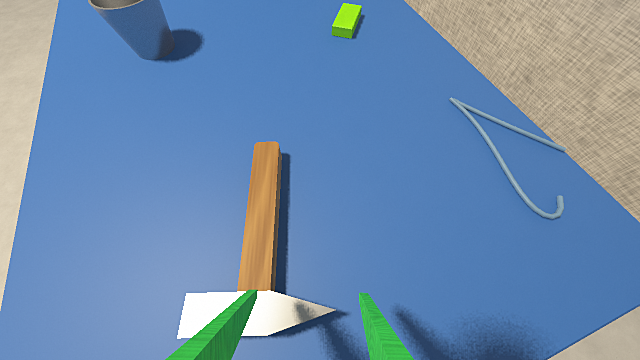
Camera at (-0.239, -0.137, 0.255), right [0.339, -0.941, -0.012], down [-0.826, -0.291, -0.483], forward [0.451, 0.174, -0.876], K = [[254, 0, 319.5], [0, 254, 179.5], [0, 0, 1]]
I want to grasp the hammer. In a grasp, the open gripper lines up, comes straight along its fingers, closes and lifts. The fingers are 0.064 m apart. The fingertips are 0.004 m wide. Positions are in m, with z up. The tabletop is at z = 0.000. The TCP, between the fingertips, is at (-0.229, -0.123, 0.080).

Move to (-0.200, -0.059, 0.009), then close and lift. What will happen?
It swings in the fingers, since they grip too far from its center of mass.
